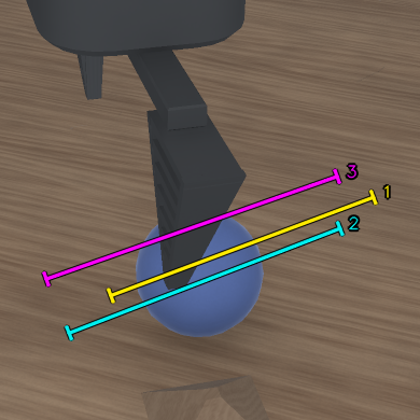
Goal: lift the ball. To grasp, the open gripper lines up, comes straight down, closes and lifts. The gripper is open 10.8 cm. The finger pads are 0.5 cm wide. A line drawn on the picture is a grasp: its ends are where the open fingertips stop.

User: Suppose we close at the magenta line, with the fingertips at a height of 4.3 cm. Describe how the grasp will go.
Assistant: The fingers miss it, and close on air.
